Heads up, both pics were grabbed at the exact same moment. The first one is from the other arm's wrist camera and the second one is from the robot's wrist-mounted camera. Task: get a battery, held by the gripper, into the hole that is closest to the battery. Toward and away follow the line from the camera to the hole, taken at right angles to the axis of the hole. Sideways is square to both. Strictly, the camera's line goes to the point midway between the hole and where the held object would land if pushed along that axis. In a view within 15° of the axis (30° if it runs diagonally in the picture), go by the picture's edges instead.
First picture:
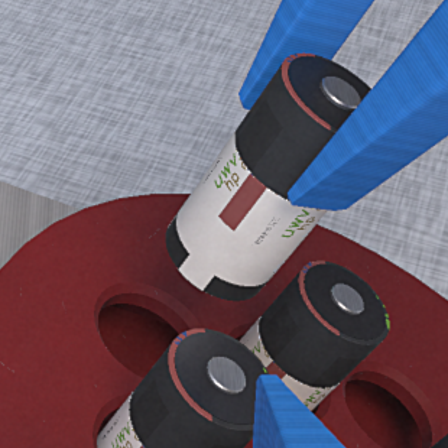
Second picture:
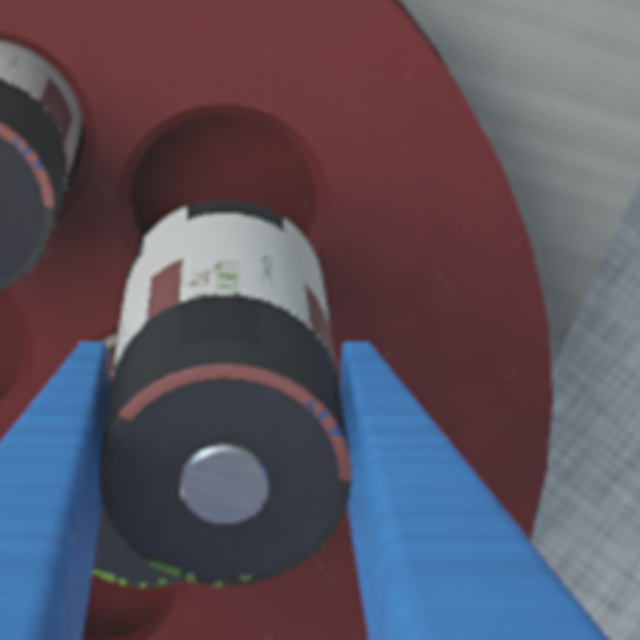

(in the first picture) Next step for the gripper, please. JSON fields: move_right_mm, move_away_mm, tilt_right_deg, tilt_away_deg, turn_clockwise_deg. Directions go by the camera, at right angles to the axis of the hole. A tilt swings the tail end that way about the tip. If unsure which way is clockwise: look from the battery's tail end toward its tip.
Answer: {"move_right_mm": -0.8, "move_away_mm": -1.0, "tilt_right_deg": 0, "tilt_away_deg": 1, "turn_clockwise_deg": 0}
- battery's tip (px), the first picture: [214, 258]
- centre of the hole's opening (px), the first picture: [153, 332]
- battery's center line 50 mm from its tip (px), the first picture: [338, 96]
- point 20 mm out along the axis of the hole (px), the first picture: [191, 281]
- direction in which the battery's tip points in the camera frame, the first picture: [-0.41, 0.59, 0.70]
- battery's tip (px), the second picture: [224, 291]
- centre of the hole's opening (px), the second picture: [222, 208]
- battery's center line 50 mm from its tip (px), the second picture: [225, 481]
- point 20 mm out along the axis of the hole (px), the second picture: [223, 257]
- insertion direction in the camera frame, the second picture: [0.01, -0.40, 0.91]
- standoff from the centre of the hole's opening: 28.6 mm
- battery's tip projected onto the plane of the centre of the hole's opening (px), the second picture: [223, 216]
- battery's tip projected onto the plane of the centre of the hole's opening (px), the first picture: [157, 332]

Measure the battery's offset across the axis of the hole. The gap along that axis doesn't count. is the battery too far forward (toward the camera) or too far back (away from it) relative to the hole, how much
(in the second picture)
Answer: too far back, 1.3 mm

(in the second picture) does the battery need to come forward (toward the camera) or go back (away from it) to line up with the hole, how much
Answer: forward, 1.3 mm

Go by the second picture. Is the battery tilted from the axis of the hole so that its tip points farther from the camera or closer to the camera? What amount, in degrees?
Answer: farther, 0.4 degrees

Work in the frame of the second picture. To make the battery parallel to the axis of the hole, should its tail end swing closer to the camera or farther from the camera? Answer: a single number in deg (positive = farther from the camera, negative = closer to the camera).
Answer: 0.4
